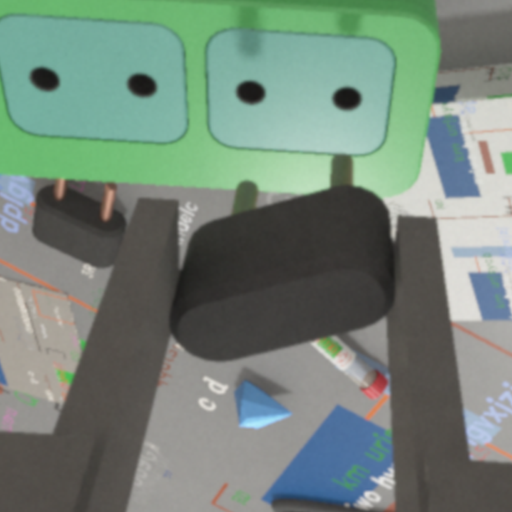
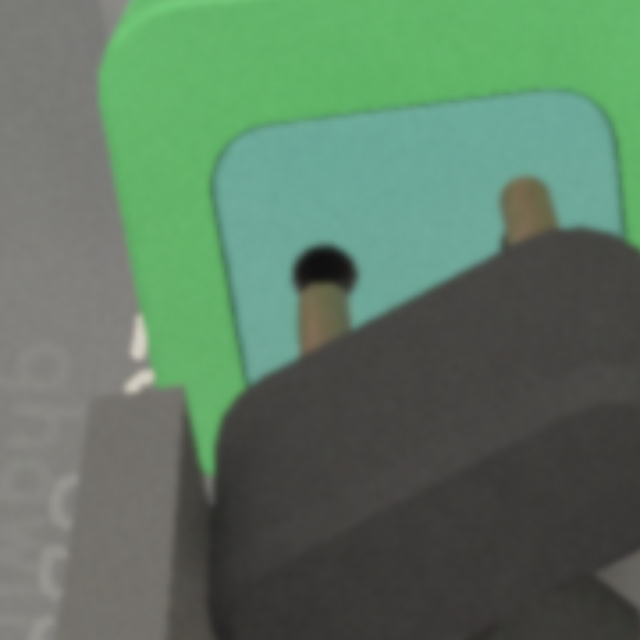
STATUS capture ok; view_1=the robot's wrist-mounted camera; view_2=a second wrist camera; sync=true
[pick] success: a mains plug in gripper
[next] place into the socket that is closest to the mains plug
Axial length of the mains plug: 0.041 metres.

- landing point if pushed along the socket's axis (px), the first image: (298, 122)
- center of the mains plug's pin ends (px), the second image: (423, 250)
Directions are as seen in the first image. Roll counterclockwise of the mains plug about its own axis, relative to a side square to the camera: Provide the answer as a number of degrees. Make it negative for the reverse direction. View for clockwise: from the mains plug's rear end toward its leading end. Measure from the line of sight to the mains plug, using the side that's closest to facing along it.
25
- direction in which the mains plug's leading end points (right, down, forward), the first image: [0.02, -0.52, 0.85]
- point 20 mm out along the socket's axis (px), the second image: (438, 341)
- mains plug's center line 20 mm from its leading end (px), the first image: (288, 236)
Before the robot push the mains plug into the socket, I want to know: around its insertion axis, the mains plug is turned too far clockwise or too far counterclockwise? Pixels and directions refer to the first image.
Too far counterclockwise
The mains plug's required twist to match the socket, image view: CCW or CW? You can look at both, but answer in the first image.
CW
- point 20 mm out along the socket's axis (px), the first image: (293, 161)
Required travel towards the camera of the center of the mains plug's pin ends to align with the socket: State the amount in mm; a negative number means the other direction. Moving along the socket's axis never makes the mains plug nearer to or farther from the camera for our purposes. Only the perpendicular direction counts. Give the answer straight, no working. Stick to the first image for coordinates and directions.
6.6
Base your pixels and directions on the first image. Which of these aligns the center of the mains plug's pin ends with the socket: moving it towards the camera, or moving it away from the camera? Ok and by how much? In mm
6.6 mm towards
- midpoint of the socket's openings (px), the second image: (428, 261)
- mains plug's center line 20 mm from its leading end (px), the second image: (441, 379)
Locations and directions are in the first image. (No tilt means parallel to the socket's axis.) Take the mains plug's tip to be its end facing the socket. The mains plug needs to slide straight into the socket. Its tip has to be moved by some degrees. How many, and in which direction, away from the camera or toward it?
10 degrees, toward the camera.
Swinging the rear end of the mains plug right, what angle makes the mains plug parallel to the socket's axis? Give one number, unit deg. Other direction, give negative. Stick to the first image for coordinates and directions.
1
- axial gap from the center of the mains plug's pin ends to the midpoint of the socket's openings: 16.1 mm
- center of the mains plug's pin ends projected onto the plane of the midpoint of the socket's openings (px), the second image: (416, 192)
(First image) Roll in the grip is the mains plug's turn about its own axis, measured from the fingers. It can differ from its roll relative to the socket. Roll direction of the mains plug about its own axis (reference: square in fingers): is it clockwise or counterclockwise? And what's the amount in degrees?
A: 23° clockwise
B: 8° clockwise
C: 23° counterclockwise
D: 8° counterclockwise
C
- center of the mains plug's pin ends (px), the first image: (294, 175)
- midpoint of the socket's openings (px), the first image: (298, 95)
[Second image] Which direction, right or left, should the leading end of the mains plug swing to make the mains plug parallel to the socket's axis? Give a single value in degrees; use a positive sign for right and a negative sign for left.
1
